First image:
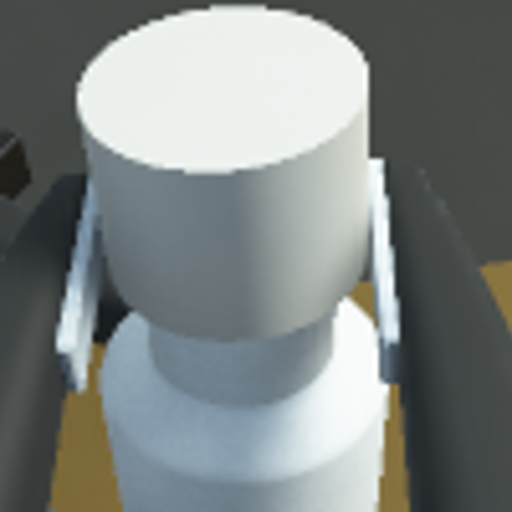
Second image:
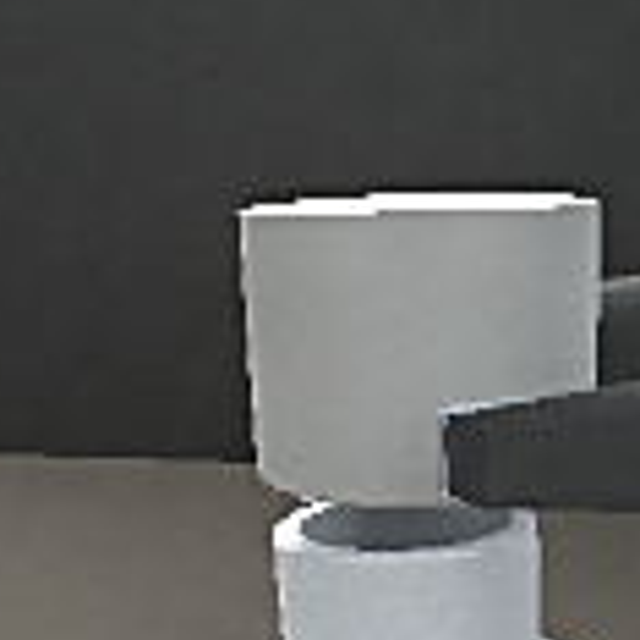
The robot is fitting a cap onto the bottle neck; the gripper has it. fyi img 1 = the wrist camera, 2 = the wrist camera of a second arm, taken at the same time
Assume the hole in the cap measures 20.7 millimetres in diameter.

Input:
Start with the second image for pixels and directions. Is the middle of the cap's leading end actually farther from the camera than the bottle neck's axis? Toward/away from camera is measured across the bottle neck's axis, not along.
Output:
yes
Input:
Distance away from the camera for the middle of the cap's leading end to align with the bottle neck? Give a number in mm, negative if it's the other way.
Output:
-0.9
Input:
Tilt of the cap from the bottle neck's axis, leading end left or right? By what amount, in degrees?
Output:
left, 1°
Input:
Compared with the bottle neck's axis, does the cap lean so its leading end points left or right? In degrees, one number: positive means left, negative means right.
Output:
1
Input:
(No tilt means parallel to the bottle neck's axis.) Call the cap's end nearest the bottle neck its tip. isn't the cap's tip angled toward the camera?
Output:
no
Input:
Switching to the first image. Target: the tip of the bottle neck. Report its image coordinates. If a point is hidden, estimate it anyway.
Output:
(239, 267)
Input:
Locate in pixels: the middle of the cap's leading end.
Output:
(238, 249)
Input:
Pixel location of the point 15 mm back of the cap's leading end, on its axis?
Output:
(226, 125)
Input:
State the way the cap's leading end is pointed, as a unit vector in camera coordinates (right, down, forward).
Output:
[0.06, 0.77, 0.64]
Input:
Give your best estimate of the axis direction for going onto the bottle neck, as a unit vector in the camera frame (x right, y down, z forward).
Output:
[0.02, 0.77, 0.64]
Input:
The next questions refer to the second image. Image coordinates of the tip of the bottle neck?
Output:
(405, 519)
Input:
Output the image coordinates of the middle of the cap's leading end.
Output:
(426, 461)
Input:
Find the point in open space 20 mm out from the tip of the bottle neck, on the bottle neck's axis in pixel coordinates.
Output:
(390, 258)
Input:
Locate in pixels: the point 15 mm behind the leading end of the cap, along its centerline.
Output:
(420, 266)
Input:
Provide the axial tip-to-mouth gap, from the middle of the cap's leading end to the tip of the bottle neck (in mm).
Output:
4.3 mm
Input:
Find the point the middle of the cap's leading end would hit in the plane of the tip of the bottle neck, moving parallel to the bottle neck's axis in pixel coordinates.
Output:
(429, 515)
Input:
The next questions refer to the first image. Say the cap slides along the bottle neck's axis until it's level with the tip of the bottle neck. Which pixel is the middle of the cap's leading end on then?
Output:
(239, 281)
